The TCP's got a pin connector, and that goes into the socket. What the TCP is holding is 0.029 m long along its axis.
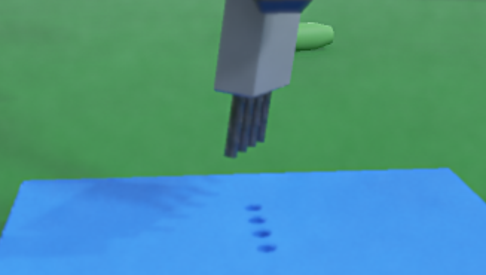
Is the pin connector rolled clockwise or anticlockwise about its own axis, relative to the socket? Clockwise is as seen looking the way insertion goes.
Clockwise
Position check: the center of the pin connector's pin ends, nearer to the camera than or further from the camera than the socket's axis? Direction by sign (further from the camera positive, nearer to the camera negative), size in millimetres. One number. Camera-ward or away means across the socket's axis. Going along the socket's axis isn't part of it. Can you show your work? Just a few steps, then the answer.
Tip at (245, 148), socket at (258, 226)
Gap along the axis ≈ 10.7 mm
Pushed straight in, it lands at (244, 209)
Its miss has a component of 15.9 px further from the camera
Scale that way ≈ 2.51 px/mm
Offset = 15.9 / 2.51 = 6.3 mm
Answer: +6.3
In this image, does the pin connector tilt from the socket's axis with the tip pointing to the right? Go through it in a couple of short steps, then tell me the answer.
Tip at (245, 148)
20 mm back along its center line: (263, 21)
If it were straight, that would be at (247, 21)
The difference has a component of 16.5 px to the right
At about 6.61 px/mm, that's 16.5 / 6.61 = 2.5 mm
Its upper end leans asin(2.5 / 20) = 7° that way, so its tip points to the left
Answer: No
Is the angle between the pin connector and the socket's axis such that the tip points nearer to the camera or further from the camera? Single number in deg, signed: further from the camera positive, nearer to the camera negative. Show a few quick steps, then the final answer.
If it were straight, the pin connector would be seen about 71° from end-on
It's seen about 78° from end-on
Its upper end leans 78 - 71 = 7° further from the camera, so its tip points nearer to the camera
Answer: -7
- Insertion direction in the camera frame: [-0.01, 0.92, 0.38]
